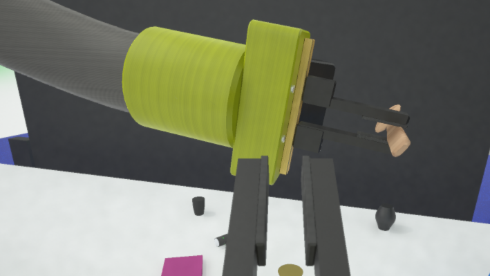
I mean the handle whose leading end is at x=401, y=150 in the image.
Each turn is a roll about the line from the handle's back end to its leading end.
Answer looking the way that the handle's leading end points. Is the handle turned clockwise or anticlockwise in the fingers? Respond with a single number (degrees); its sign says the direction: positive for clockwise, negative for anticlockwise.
-27.3
